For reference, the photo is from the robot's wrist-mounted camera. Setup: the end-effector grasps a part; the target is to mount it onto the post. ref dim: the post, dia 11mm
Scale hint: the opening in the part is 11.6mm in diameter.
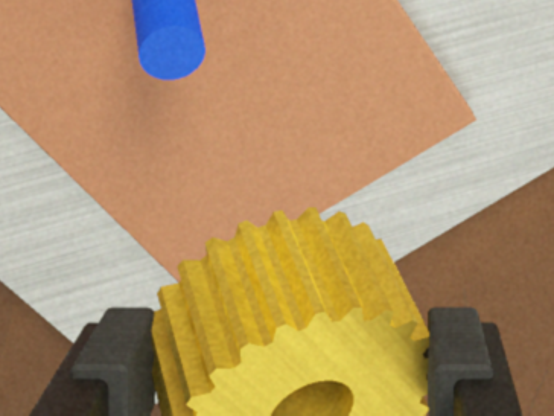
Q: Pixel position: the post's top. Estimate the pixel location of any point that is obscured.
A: (172,53)
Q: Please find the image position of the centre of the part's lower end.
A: (271,307)
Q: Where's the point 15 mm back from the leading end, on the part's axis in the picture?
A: (304,396)
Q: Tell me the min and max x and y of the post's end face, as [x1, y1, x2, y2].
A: [138, 26, 205, 80]
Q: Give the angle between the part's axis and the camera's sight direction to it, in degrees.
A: 51°
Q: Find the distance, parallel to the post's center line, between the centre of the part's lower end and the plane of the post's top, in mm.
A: 45.4 mm
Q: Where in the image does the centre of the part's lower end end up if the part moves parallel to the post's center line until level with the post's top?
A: (226,101)
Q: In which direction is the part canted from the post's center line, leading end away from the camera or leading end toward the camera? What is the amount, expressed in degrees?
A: Toward, 1°
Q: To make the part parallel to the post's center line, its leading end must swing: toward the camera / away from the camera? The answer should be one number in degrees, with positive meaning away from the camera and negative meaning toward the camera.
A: 1
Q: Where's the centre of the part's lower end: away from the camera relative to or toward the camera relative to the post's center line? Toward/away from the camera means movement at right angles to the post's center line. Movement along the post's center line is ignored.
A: Away
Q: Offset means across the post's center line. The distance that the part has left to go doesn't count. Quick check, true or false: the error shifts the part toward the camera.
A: False
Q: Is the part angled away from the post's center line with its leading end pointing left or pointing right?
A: Left
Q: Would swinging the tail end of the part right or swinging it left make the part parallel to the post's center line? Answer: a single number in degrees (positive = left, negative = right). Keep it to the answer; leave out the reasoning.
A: 6
